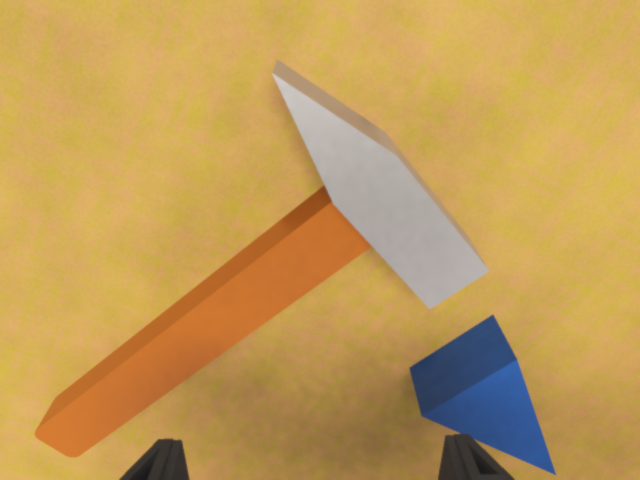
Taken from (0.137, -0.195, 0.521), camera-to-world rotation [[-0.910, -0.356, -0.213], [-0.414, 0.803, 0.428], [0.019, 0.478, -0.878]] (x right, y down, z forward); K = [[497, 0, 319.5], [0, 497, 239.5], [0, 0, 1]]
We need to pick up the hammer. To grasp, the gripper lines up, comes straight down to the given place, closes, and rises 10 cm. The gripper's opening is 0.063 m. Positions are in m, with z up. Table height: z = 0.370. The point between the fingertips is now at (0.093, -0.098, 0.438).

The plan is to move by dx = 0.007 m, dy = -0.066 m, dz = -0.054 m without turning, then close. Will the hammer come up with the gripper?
Yes.

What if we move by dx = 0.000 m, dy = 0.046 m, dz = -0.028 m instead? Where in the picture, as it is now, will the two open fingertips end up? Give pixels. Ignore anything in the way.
(163, 472) and (350, 469)
